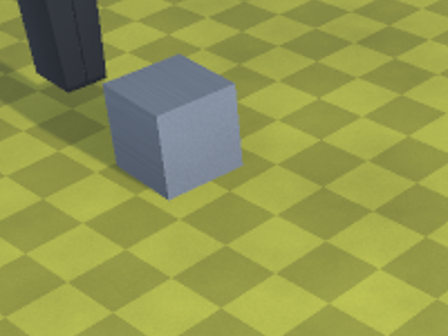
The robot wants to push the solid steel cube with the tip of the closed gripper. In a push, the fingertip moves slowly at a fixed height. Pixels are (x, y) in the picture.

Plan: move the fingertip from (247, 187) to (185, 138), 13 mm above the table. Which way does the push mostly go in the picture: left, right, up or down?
left

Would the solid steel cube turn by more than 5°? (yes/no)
no
